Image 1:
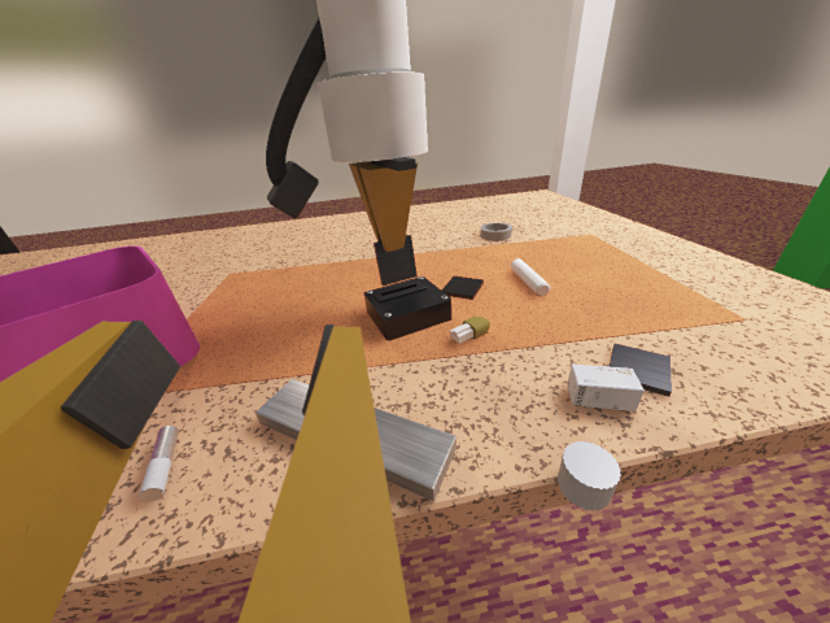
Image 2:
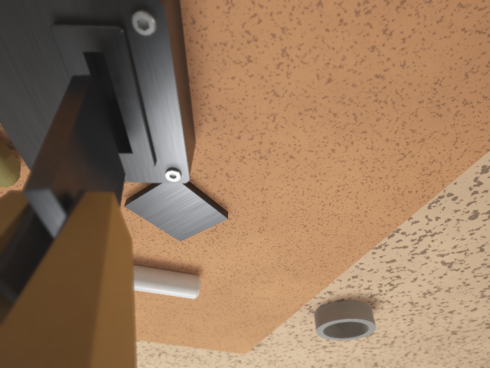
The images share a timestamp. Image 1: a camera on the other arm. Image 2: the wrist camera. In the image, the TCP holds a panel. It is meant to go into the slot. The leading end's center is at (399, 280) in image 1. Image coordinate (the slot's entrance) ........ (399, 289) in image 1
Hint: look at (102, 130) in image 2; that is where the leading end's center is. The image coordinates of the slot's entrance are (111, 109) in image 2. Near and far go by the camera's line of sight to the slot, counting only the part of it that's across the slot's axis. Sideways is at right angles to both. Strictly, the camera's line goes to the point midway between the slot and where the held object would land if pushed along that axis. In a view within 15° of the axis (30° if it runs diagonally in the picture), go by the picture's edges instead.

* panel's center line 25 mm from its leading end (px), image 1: (395, 254)
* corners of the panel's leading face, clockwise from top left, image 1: (381, 284), (415, 275), (417, 276), (382, 286)
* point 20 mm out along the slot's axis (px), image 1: (397, 270)
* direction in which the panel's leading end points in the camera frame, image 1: [0.14, 0.91, 0.39]
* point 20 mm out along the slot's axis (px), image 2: (88, 153)
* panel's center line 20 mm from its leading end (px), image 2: (89, 181)
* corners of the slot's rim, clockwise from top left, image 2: (82, 51), (103, 52), (133, 153), (117, 153)
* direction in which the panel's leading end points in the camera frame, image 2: [-0.15, -0.71, 0.69]
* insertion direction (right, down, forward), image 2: [0.01, -0.71, 0.70]
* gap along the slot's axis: 9.1 mm
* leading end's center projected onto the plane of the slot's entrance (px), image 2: (112, 112)
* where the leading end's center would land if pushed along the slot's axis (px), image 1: (400, 289)
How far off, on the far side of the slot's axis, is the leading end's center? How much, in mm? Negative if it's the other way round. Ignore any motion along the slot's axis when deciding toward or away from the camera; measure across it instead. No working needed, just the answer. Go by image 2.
0.9
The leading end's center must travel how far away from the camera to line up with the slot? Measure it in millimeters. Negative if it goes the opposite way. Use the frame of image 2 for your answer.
-0.9
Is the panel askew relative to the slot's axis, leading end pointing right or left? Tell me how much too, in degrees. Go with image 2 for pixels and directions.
left, 7°
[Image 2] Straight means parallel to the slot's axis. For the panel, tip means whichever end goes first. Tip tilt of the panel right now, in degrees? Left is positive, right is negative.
+7°
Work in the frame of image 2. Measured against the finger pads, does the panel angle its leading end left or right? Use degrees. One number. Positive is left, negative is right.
9
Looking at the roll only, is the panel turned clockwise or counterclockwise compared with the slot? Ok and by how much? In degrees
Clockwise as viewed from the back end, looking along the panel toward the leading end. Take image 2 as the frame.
0°
